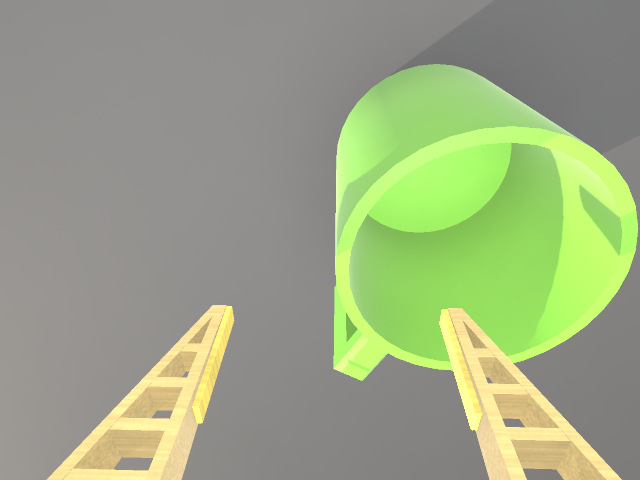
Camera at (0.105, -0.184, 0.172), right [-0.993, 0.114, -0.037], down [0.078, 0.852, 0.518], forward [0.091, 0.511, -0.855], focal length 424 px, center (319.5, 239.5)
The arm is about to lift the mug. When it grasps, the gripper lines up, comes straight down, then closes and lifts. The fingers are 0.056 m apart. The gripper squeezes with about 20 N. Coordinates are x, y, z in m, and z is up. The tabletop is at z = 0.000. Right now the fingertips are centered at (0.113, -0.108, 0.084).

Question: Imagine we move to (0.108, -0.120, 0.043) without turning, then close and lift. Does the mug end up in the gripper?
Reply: Yes.
